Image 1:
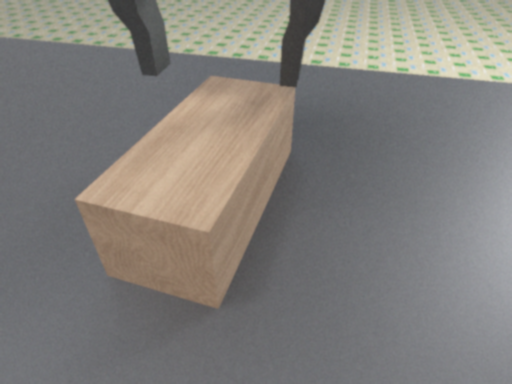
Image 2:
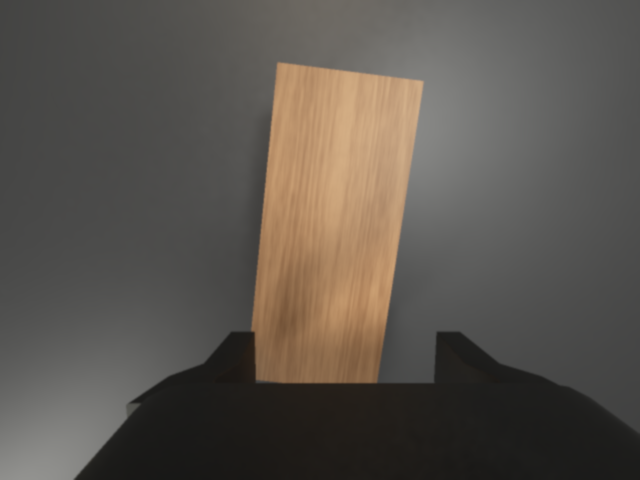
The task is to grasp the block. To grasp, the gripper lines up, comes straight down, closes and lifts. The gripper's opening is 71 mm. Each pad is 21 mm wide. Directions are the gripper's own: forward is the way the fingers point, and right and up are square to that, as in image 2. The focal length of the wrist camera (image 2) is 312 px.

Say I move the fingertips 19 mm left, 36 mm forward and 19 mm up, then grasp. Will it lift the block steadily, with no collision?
No.
